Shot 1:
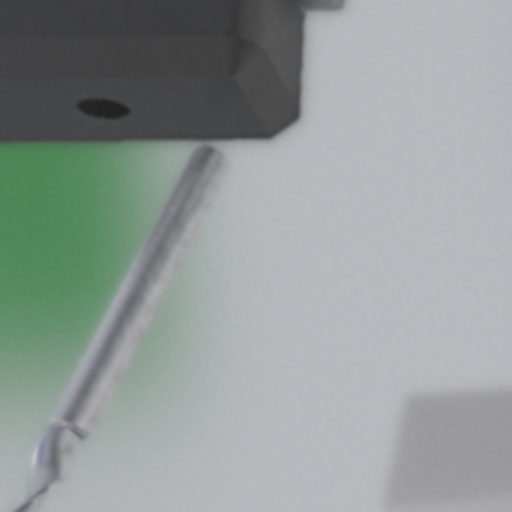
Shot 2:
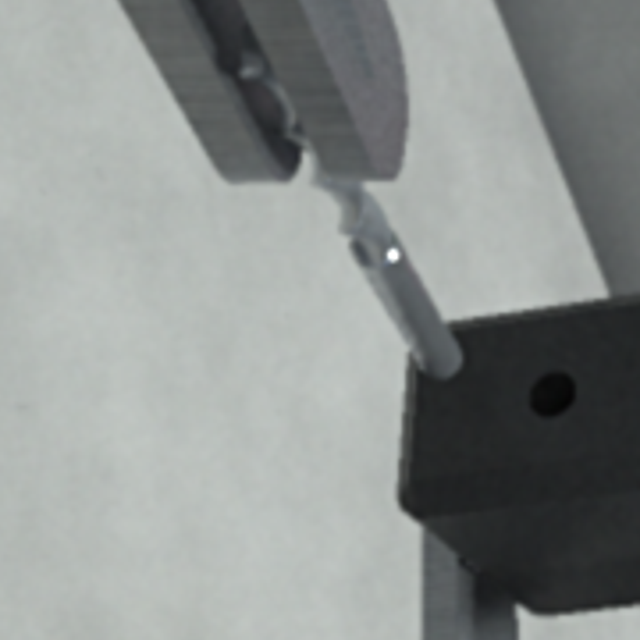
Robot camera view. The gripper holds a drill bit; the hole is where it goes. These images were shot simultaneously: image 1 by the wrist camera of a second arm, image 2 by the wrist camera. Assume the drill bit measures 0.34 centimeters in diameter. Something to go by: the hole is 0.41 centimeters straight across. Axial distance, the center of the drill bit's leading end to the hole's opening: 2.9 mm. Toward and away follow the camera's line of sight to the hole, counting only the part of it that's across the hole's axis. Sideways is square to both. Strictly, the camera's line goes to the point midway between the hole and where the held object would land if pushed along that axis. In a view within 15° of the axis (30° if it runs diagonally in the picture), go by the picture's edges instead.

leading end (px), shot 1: (214, 154)
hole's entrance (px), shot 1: (104, 109)
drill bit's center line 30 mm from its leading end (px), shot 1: (46, 473)
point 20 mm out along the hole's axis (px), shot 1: (84, 344)
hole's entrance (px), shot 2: (552, 394)
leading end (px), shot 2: (441, 359)
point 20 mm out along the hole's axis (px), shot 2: (429, 271)
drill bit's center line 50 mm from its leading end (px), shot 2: (292, 105)
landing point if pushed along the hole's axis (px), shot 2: (458, 376)
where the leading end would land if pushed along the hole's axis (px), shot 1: (216, 122)
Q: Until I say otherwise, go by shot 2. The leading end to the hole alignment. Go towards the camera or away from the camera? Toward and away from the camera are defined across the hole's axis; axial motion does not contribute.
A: towards
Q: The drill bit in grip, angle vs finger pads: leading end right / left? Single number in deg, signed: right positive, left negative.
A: -5
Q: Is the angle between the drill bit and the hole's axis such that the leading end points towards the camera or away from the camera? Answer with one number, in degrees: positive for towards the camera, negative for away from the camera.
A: -20
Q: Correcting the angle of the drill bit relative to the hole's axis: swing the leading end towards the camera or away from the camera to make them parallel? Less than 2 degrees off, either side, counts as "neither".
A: towards
